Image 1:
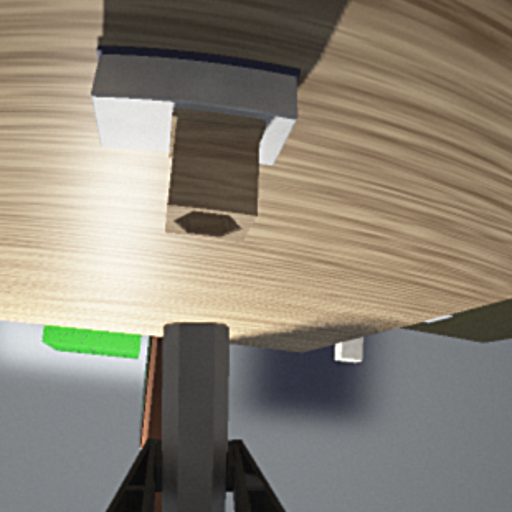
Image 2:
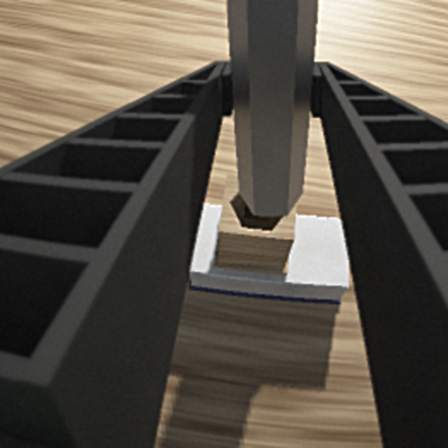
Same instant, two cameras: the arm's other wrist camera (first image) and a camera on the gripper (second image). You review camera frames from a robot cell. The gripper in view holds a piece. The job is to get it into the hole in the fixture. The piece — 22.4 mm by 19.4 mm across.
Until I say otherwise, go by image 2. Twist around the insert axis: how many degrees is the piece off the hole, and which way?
3.6°, counterclockwise
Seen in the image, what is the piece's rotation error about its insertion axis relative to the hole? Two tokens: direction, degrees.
anticlockwise 3.6
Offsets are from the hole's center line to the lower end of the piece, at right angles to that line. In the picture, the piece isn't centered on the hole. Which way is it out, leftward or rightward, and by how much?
Rightward, 4 mm
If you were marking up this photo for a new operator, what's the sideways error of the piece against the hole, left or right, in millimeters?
Right, 4 mm
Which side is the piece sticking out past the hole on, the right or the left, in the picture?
right
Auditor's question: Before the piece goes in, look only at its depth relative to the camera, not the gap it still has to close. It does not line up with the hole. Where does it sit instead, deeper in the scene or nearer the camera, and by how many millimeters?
Nearer the camera, 17 mm
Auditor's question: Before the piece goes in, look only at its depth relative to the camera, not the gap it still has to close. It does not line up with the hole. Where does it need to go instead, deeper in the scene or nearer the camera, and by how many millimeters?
Deeper in the scene, 17 mm
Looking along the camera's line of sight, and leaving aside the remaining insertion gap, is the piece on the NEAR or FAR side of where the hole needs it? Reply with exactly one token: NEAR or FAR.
NEAR
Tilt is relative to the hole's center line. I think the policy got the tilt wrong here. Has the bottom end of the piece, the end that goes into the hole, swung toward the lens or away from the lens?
toward
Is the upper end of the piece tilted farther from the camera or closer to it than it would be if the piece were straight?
farther
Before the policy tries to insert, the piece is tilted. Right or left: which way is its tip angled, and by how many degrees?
Right, 5.9 degrees
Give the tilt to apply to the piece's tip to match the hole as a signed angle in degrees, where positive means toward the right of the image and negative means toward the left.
-5.9°
